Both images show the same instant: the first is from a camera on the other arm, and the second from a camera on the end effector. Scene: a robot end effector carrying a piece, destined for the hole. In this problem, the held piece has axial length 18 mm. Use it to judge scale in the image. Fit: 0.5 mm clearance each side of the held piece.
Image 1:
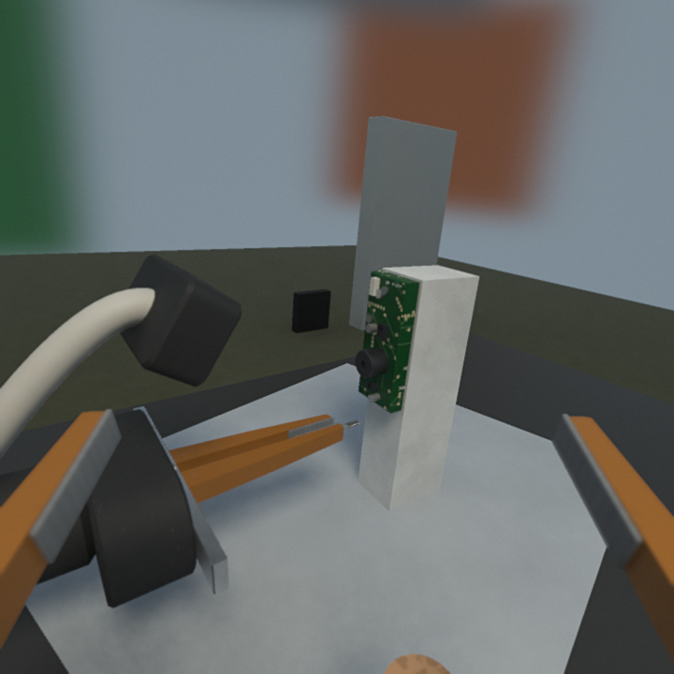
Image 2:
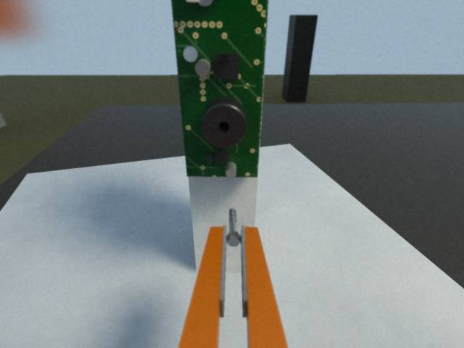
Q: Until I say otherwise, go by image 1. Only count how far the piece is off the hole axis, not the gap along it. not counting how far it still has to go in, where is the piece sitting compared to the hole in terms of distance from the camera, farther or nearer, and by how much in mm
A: farther, 15.9 mm
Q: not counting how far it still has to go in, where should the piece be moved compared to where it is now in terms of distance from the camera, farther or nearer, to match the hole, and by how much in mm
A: nearer, 15.9 mm
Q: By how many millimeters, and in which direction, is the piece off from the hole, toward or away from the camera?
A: 15.9 mm away from the camera
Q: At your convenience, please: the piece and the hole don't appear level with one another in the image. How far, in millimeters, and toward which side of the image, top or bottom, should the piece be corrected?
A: Toward the top, 31.5 mm
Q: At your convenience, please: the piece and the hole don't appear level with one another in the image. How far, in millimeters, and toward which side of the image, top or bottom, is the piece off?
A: Toward the bottom, 31.5 mm
